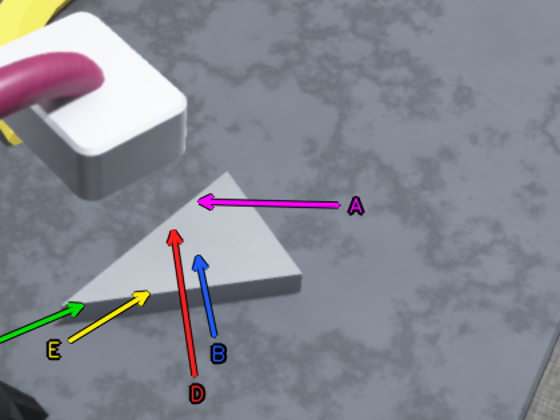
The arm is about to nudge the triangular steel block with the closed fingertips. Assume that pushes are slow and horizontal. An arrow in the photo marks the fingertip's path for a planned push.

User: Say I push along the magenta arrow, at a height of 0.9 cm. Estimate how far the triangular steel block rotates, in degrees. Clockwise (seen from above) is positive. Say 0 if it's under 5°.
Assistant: -29
